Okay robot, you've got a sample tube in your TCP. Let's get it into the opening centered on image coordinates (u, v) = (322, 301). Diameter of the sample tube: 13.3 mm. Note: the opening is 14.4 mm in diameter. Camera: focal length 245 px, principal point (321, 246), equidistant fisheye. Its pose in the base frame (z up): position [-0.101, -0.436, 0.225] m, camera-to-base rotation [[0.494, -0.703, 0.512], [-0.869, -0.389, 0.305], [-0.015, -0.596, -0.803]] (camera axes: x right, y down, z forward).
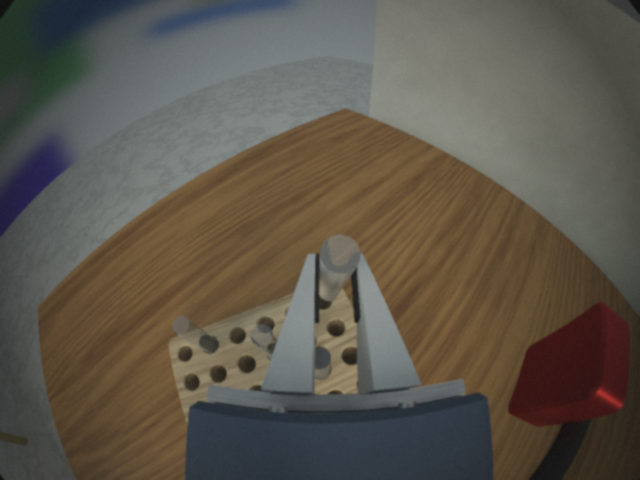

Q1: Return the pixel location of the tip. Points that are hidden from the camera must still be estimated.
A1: (328, 291)
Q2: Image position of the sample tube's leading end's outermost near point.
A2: (328, 300)
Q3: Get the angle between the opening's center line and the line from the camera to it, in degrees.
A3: 24
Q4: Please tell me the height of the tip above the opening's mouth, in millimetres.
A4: 34.9
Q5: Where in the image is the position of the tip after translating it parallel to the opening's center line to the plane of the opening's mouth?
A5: (328, 310)
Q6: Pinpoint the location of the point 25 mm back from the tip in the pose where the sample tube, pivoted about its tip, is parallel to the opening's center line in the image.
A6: (329, 272)
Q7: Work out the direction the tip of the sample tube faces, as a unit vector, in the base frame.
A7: [0.26, 0.18, -0.95]
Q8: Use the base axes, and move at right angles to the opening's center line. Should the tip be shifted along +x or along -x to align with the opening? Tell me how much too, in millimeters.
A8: 4.9 mm +x
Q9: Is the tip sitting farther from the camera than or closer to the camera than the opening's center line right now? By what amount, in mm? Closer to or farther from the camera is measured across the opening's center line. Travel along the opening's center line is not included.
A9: 8.1 mm closer
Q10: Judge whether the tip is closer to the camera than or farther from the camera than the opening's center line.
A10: Closer
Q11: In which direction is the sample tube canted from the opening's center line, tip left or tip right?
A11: Left
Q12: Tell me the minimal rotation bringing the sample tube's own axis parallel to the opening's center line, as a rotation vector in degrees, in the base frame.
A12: [-10, 15, 0]
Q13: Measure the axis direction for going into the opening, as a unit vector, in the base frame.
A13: [0.00, 0.00, -1.00]
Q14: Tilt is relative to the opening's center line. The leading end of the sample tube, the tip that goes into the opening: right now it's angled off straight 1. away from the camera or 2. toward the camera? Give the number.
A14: 1
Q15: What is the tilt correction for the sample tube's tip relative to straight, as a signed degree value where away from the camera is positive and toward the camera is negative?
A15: -18°
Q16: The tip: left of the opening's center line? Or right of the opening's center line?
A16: Right
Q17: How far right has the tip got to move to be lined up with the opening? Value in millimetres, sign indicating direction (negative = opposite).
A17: -4.3
